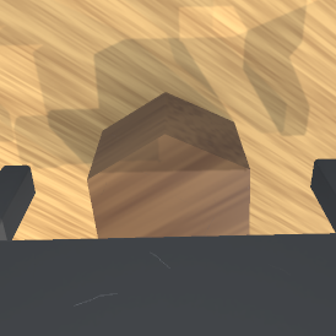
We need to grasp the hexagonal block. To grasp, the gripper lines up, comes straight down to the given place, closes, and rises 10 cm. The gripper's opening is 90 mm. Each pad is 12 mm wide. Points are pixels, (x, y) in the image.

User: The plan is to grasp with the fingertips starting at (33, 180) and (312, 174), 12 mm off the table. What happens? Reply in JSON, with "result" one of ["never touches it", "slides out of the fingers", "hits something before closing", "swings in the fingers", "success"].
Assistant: {"result": "success"}
